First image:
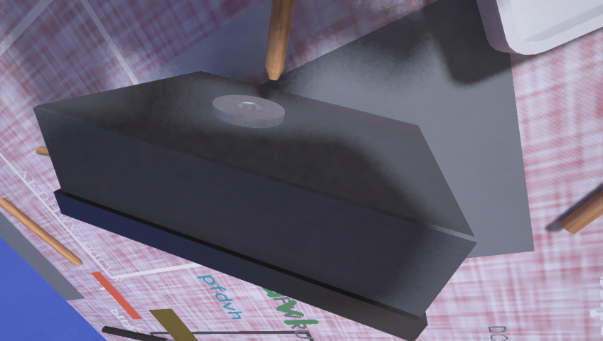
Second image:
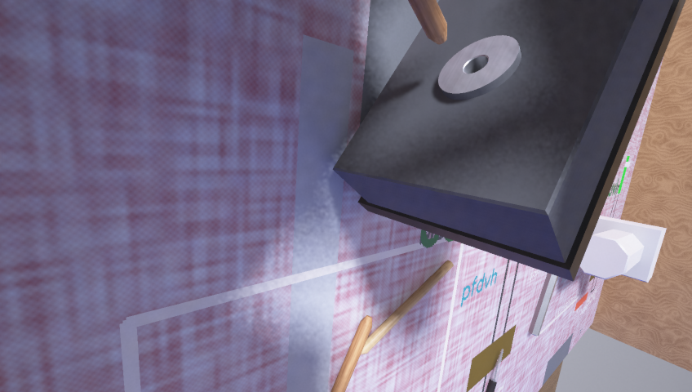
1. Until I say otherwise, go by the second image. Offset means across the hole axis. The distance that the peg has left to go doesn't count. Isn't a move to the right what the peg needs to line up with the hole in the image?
Yes
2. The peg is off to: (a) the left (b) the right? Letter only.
a
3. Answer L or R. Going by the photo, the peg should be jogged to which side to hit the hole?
R
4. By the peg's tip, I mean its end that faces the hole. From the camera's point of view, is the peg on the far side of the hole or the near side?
The far side
